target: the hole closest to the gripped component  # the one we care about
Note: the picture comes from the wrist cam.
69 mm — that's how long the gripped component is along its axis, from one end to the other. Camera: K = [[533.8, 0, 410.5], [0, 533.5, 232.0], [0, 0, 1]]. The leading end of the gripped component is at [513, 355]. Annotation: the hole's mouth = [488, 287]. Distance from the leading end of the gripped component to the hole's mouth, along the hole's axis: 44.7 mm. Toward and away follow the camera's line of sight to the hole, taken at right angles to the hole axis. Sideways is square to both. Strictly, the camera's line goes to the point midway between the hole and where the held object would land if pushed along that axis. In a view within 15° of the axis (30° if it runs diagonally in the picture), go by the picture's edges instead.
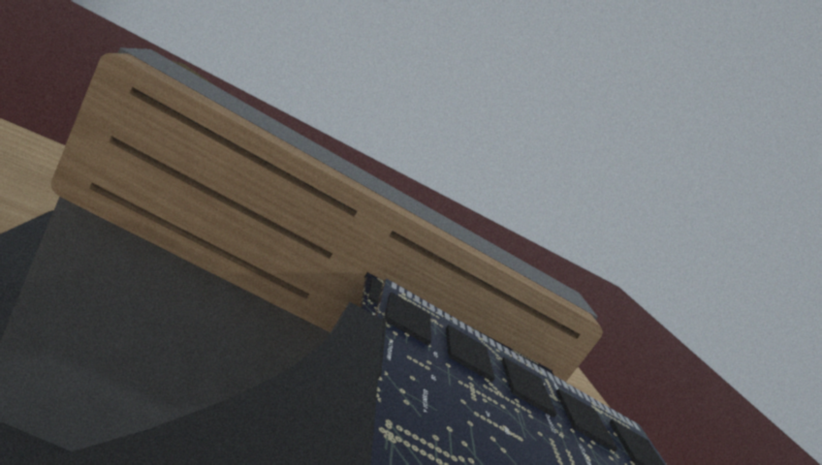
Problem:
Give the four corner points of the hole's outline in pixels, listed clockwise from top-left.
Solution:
[394, 231], [578, 333], [574, 338], [391, 237]

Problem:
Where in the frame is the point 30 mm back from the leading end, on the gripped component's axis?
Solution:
[541, 429]

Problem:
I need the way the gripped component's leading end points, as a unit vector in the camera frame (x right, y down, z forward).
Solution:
[0.02, -0.22, 0.98]

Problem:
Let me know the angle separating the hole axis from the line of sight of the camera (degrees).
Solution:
25 deg

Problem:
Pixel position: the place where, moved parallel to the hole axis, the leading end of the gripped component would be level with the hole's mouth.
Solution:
[484, 280]

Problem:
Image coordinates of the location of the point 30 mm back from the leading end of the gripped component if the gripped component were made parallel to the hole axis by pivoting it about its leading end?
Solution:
[548, 443]

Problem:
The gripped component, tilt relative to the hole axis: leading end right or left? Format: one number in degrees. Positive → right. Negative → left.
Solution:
0

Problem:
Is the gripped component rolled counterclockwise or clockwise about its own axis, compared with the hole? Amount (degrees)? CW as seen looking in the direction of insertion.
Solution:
0 deg

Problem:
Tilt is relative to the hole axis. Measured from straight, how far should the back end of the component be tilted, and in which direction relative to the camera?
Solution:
6°, away from the camera

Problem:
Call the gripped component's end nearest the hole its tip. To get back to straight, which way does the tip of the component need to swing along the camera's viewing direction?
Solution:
Toward the camera

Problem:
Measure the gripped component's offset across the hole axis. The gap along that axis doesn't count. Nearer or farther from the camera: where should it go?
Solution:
farther

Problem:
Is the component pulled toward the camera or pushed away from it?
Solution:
pulled

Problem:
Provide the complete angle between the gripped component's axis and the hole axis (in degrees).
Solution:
6 deg
